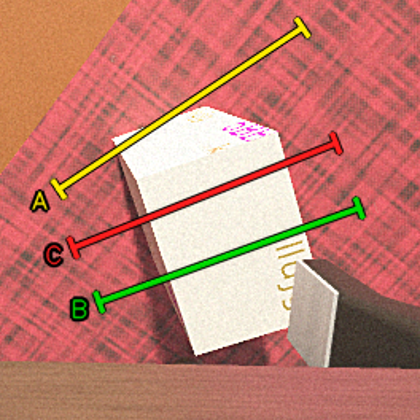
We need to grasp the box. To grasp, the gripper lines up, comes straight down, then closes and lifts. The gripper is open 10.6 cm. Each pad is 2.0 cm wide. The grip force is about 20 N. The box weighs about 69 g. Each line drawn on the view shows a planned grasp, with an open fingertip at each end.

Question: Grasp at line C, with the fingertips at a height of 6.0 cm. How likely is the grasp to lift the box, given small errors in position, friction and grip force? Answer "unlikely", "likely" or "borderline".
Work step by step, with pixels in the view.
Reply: Open fingertips: [73, 247] and [336, 143]
Way in: clear.
The fingers overlap it by 2.4 cm from their tips.
Width at the pads: 4.8 cm
Once gripped, the pads press on it head-on.
Weight: about 69 g
Center of mass: [201, 211], 1.3 cm horizontally from the middle of where it's gripped
The pads can hold that.
Answer: likely
